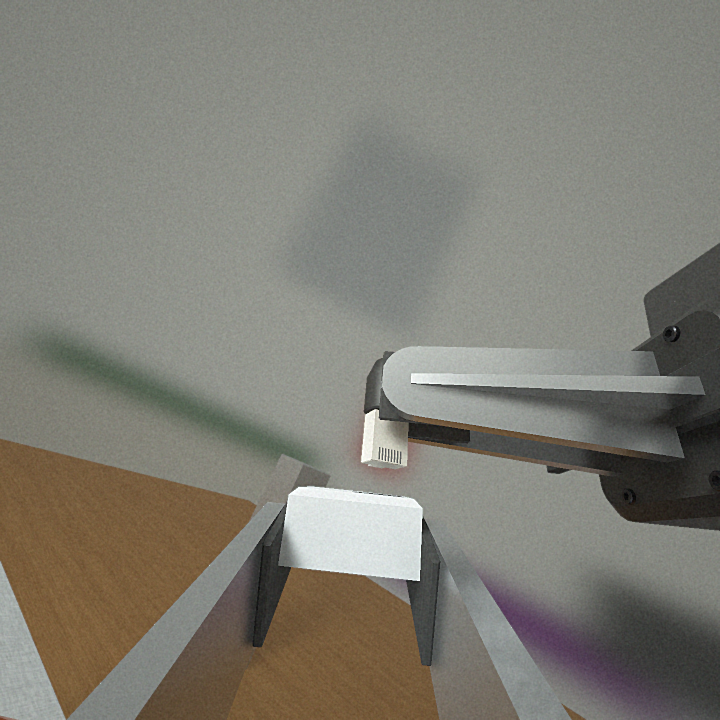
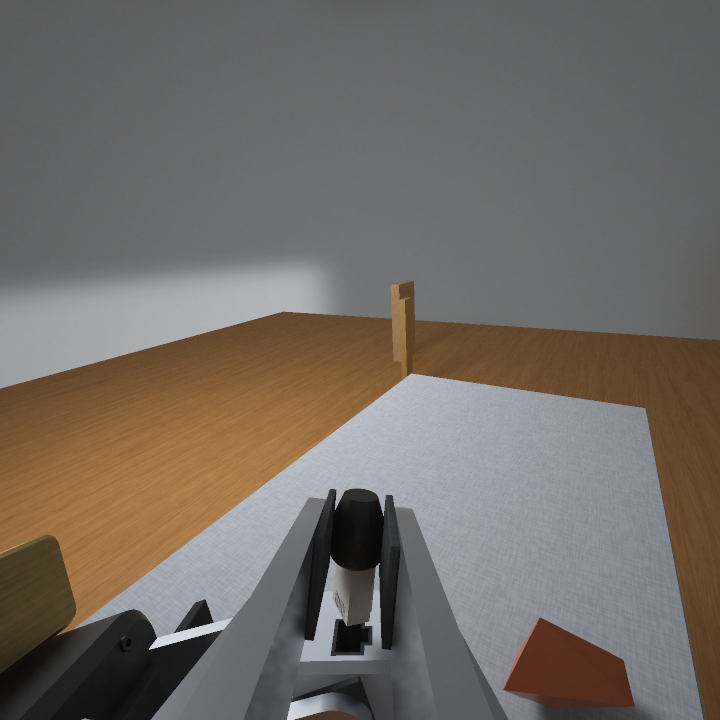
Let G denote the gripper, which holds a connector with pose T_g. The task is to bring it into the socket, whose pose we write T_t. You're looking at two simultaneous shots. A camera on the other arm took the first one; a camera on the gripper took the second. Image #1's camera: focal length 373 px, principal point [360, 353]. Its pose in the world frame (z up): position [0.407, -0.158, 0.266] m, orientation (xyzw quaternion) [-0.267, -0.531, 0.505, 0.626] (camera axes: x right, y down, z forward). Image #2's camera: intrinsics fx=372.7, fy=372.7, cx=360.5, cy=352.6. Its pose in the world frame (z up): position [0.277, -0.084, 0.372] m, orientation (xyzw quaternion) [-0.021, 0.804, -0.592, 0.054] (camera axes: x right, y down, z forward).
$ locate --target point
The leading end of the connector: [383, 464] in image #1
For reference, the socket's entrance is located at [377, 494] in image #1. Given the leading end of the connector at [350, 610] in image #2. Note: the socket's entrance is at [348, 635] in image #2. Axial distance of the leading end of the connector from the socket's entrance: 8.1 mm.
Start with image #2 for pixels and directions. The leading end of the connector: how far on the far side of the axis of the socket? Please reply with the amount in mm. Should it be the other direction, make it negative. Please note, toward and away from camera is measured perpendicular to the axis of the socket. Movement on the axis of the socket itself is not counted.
-1

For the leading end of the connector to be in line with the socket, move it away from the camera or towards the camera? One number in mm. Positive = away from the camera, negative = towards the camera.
1

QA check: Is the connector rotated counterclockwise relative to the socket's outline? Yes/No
Yes

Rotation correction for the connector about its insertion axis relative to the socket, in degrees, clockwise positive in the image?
+25

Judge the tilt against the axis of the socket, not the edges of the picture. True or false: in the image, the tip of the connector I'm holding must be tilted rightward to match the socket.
True

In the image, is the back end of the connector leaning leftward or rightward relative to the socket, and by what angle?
Rightward, 8°

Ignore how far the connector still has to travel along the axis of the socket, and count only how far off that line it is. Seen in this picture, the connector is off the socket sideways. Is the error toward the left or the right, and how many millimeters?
Toward the right, 1 mm

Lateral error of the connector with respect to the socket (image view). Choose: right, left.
Right
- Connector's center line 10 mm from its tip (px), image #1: [386, 431]
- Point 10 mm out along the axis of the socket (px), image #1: [379, 457]
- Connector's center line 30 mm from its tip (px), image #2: [360, 504]
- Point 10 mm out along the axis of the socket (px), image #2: [347, 600]
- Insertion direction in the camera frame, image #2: [0.04, 1.00, -0.01]
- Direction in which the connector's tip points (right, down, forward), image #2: [-0.09, 1.00, -0.01]
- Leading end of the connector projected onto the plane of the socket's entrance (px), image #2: [351, 639]
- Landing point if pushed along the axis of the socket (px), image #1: [381, 494]
